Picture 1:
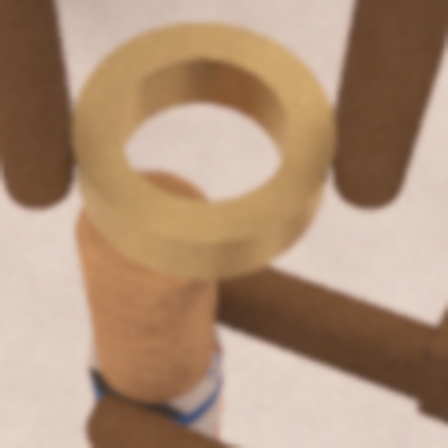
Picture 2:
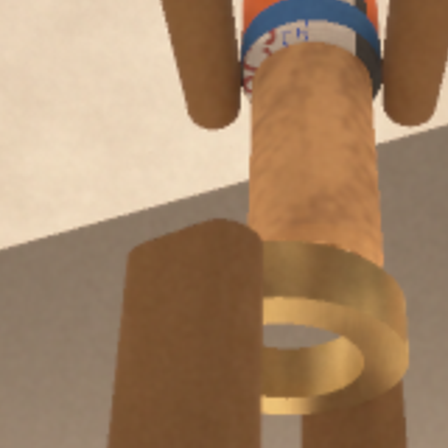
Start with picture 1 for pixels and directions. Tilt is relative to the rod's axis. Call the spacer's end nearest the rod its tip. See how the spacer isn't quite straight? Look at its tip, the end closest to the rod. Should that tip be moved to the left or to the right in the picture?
Right
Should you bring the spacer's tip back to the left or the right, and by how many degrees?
The right, 2°
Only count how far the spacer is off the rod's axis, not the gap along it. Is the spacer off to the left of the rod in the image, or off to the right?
It's off to the right.
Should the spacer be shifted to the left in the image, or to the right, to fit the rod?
It should be shifted to the left.
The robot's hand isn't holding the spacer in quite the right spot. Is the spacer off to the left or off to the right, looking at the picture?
It's off to the right.
